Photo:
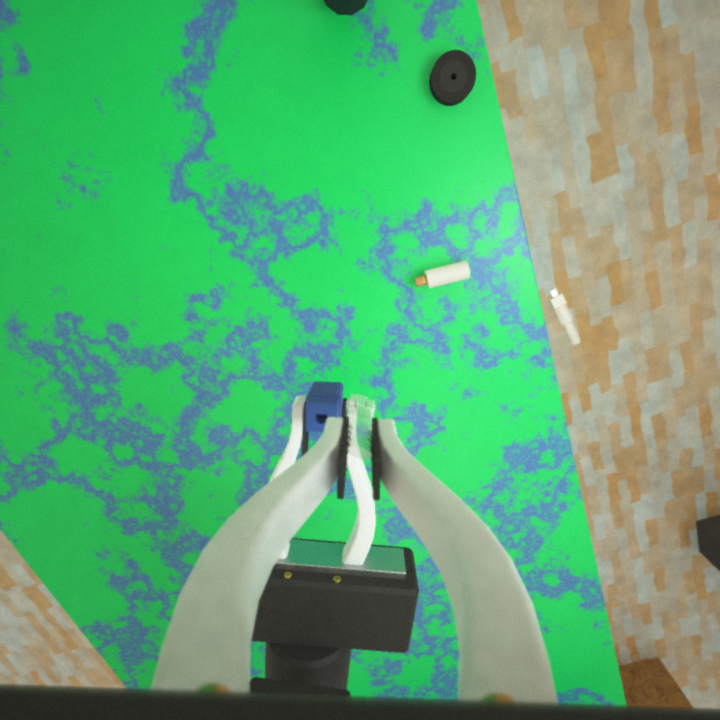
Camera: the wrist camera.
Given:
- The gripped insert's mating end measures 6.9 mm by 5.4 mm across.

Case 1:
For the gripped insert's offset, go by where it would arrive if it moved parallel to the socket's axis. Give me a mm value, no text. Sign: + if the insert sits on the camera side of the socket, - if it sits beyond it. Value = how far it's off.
15.3

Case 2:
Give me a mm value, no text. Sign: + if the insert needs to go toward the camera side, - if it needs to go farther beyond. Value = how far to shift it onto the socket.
-15.3

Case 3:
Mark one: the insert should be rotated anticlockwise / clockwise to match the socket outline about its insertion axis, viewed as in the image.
anticlockwise

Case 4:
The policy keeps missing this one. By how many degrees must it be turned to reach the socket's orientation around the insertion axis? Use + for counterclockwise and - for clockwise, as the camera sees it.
16°

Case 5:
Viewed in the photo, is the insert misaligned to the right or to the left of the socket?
Right

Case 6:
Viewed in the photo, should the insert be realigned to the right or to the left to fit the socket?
Left
